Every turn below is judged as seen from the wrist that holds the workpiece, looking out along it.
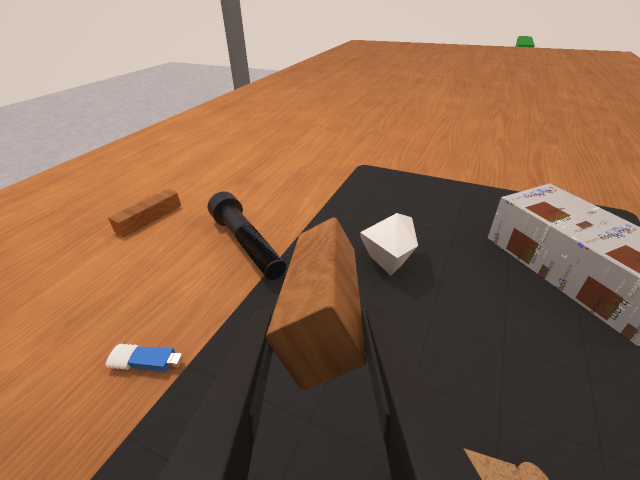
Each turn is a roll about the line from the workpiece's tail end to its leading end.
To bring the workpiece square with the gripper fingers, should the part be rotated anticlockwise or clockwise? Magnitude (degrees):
29.1° clockwise
